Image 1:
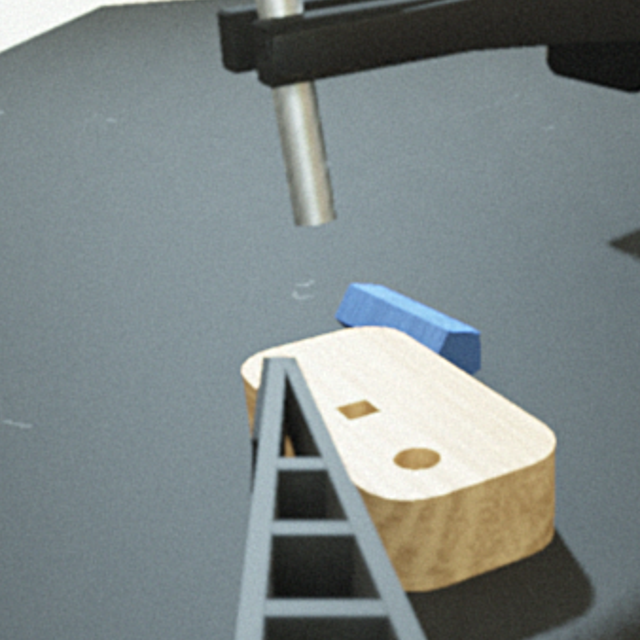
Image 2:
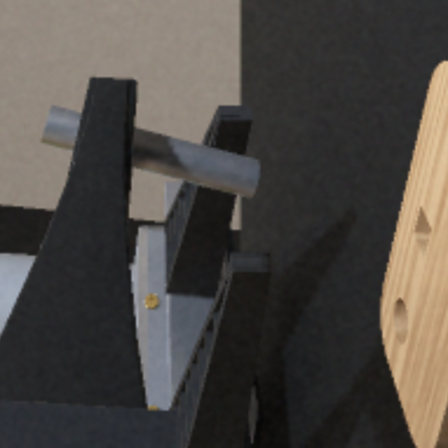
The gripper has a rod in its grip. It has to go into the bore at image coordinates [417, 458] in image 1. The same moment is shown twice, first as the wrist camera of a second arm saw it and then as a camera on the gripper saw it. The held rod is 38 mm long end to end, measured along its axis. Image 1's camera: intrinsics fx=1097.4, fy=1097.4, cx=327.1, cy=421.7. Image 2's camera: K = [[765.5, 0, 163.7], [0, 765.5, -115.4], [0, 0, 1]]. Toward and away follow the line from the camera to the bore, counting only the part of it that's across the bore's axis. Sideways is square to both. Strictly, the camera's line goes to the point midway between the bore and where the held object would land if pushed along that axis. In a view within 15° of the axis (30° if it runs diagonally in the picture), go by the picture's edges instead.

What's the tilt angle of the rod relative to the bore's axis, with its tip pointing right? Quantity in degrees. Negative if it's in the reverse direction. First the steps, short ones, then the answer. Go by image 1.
Tip at [315, 221]
30 mm back along its center line: [281, 17]
If it were straight, that would be at [296, 17]
The difference has a component of 16.7 px left
At about 6.94 px/mm, that's 16.7 / 6.94 = 2.4 mm
Its rear end leans asin(2.4 / 30) = 5° that way, so its tip points right
=> 5

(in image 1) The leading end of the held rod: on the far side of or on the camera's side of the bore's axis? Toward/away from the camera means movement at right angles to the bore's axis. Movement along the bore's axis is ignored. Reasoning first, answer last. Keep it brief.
Image 1: tip at [315, 221], bore at [417, 458]
Image 2: tip at [253, 179], bore at [400, 320]
Let g be the gap along the axis, d the offset away from image 1's camera, and s the offset to the right in image 1
s ≈ -12.7 mm
In image 1 it looks 37.3 mm out along the axis: 0.87 g + 0.49 d + 0.02 s = 37.3
In image 2 it looks 24.0 mm out along the axis: 0.95 g - 0.3 d - 0.12 s = 24.0
Solving: g = 30.7 mm, d = 22.2 mm
=> far side

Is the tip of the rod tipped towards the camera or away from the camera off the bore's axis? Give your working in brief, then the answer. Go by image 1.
If it were straight, the rod would be seen about 73° from end-on
It's seen about 82° from end-on
Its rear end leans 82 - 73 = 9° away from the camera, so its tip points towards the camera
=> towards
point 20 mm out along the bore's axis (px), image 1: [410, 334]
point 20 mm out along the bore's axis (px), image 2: [293, 309]
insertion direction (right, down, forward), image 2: [0.99, 0.11, 0.02]
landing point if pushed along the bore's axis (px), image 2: [425, 197]
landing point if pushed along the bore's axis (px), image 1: [332, 400]
